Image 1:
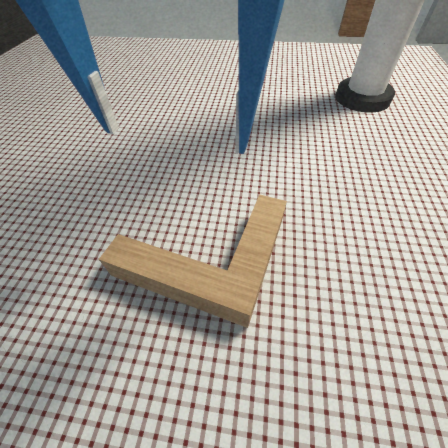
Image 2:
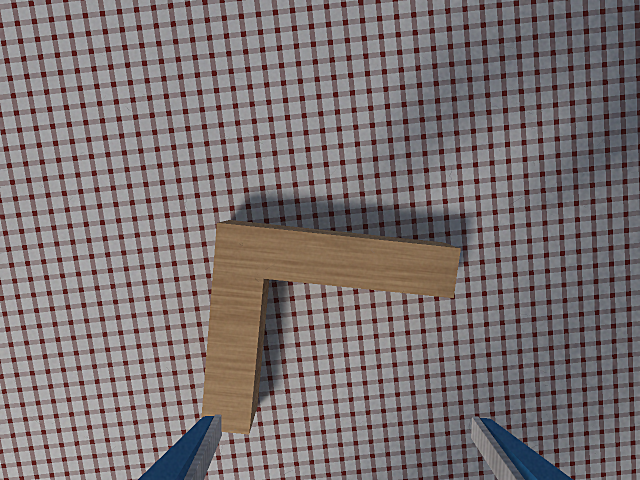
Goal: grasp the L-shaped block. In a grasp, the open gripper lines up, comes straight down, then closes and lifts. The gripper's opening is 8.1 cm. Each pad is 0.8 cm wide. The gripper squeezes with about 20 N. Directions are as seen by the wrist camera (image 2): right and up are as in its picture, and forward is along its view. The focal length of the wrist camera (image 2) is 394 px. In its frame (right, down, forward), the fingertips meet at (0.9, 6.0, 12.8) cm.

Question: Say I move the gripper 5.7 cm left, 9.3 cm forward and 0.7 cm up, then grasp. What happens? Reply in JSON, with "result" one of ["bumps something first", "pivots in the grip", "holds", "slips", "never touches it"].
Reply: {"result": "never touches it"}

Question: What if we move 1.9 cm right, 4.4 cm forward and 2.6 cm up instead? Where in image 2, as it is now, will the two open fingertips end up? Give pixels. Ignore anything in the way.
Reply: (289, 317) and (475, 318)

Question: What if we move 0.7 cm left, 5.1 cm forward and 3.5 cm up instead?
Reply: (235, 294) and (413, 296)

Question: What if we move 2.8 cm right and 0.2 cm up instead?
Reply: (306, 417) and (555, 419)

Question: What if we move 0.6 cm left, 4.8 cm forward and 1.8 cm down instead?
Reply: (235, 415) and (416, 416)

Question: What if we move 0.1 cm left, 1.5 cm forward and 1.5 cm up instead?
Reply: (230, 363) and (453, 365)

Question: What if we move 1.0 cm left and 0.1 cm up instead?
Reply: (189, 421) and (439, 423)

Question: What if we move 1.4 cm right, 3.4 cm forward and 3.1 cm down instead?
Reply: (275, 459) and (471, 461)
